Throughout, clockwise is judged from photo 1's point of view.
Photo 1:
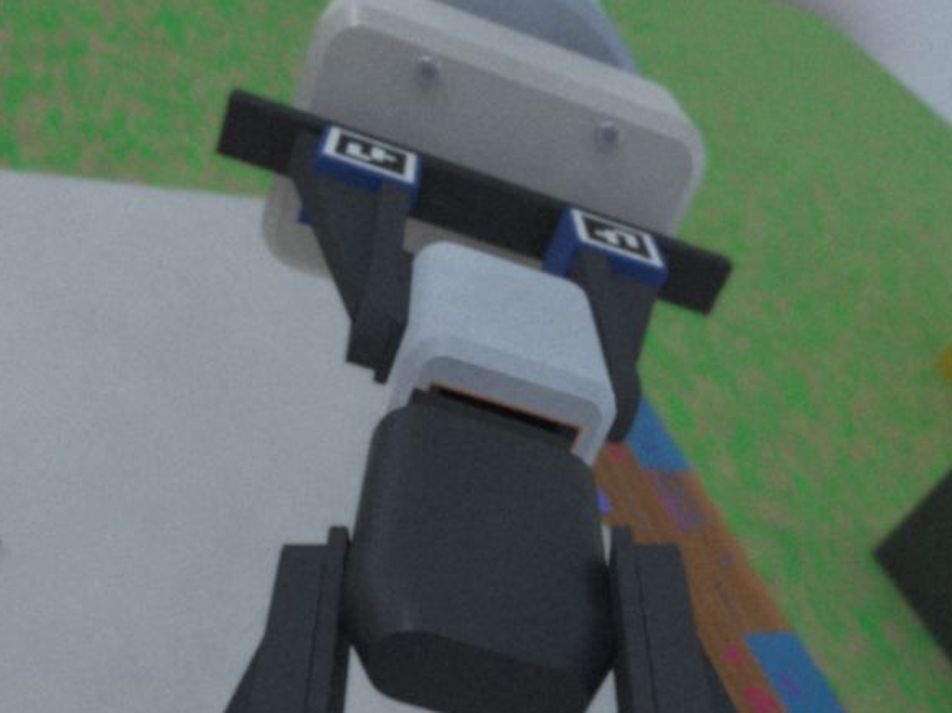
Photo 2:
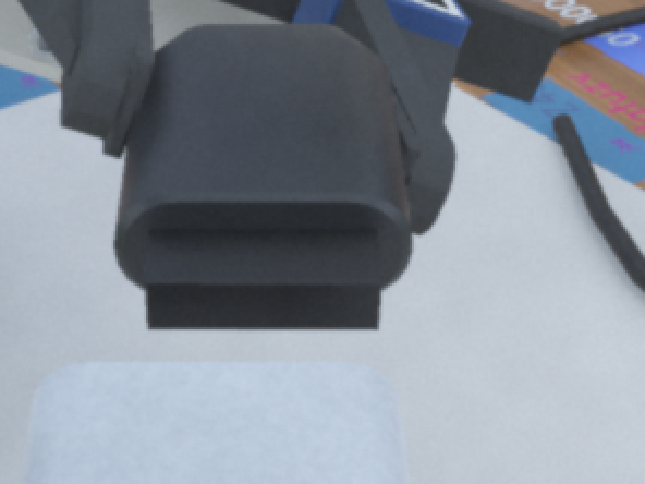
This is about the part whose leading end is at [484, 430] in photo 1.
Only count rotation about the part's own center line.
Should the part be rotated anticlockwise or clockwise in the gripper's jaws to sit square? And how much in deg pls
anticlockwise, 21°
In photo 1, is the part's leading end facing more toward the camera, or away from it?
away
